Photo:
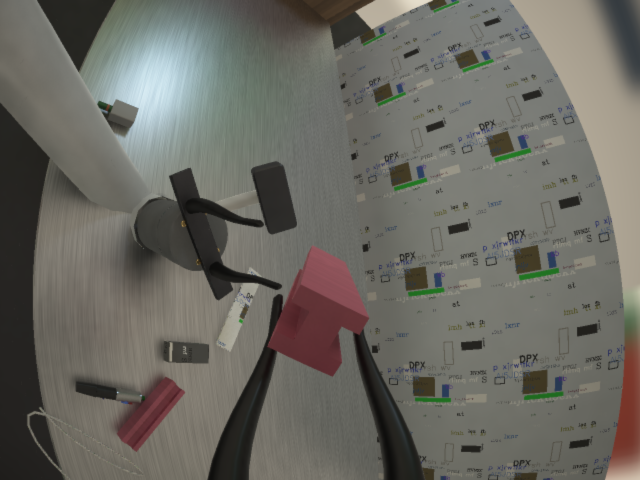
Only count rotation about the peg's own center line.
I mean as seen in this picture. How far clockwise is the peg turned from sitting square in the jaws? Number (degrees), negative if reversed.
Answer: 27
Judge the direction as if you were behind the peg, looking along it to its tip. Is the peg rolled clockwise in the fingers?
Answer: Yes
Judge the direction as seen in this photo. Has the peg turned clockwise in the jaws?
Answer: Yes
